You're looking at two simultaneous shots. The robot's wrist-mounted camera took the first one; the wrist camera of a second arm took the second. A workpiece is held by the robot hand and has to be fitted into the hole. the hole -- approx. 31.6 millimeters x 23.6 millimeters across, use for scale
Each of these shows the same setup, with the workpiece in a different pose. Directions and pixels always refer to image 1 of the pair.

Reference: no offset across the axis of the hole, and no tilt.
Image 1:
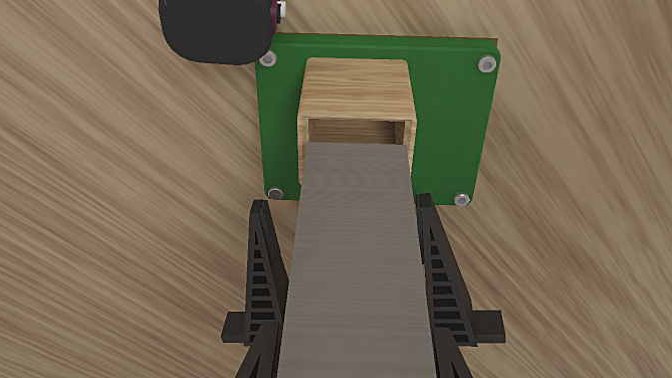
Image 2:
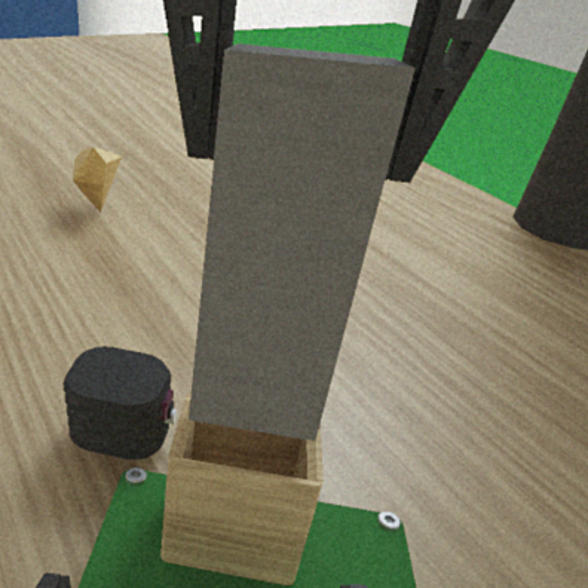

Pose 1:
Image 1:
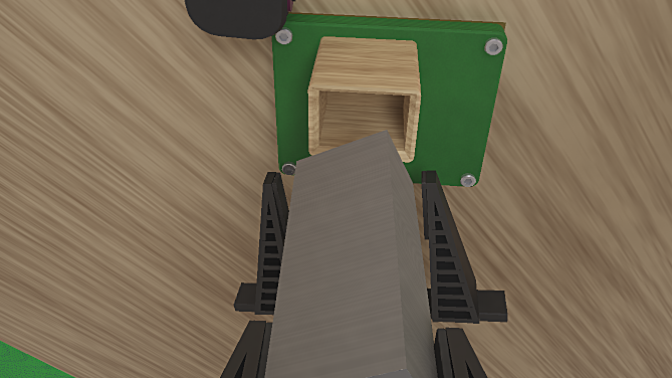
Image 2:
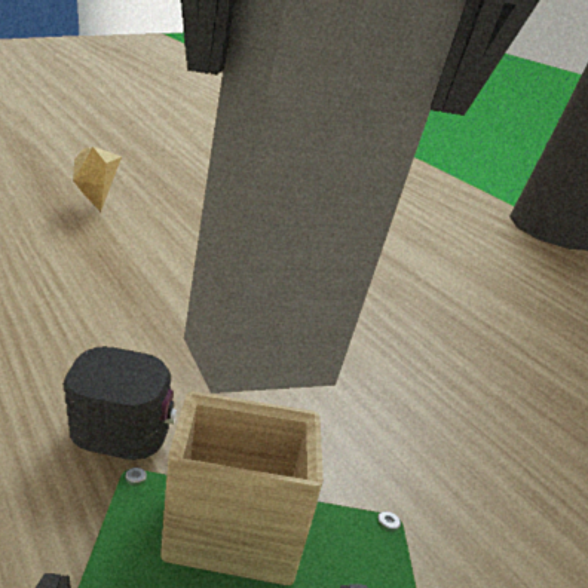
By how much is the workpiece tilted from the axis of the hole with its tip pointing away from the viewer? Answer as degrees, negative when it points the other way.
0

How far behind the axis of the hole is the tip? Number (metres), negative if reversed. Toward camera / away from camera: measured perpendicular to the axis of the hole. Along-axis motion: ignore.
+0.0022

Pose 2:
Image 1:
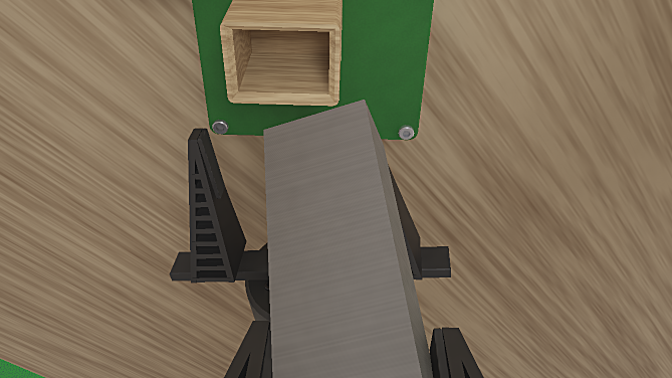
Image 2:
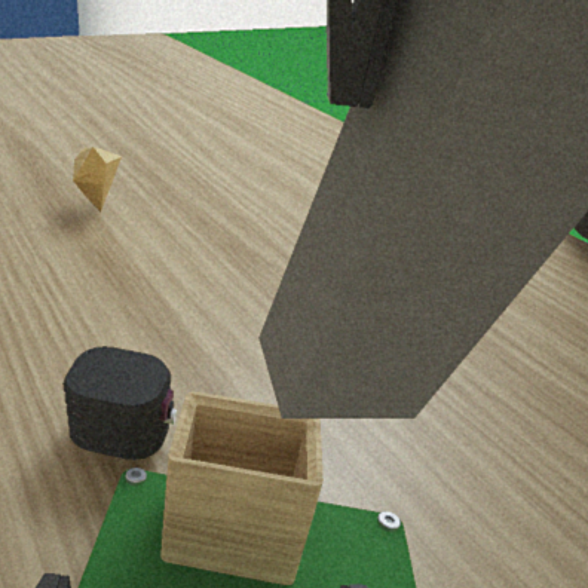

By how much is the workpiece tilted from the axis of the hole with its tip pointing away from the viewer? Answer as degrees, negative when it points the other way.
-13

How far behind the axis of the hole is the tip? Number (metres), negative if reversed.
+0.0067

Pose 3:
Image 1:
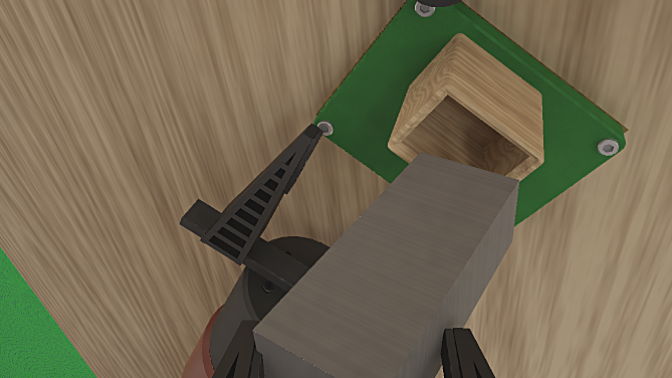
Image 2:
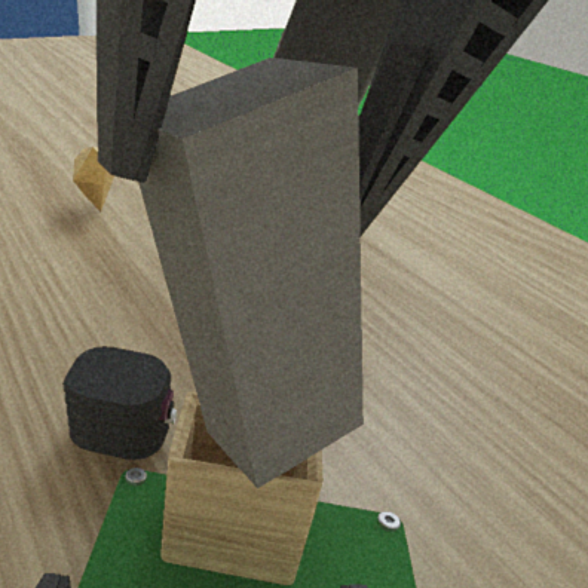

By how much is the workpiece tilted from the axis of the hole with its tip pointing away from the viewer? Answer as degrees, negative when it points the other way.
+1

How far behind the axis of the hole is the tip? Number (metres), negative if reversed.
+0.0096

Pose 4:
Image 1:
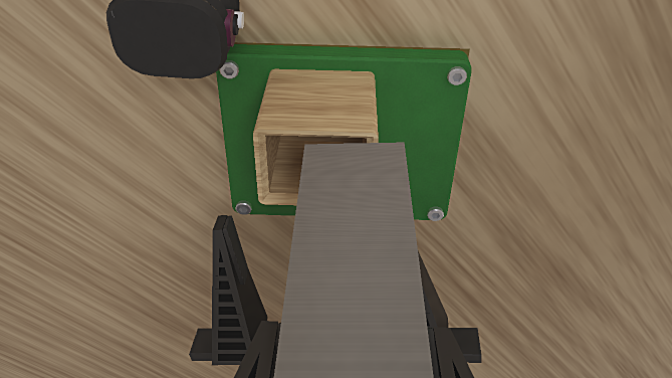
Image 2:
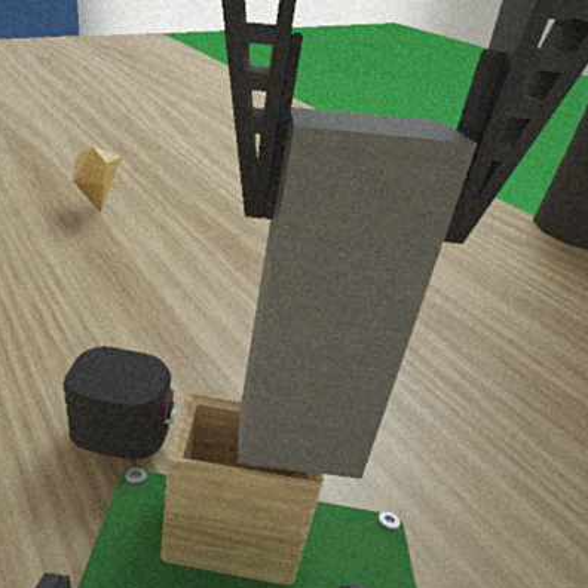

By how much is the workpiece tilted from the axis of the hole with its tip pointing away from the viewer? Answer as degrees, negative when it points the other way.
0

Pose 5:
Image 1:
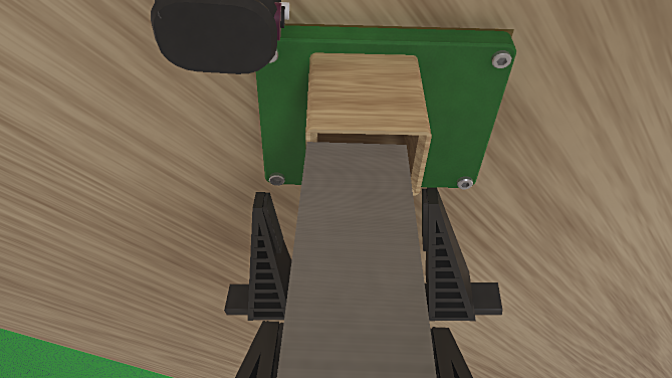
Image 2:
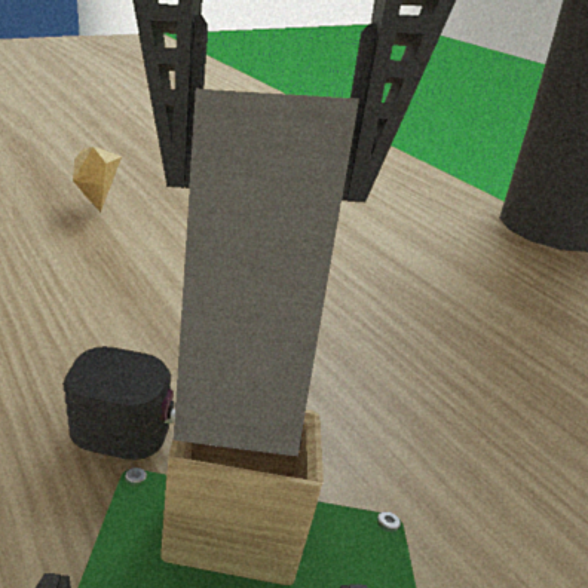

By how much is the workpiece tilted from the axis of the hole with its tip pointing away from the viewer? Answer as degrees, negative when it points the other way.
+10

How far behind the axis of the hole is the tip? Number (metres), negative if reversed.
+0.0005
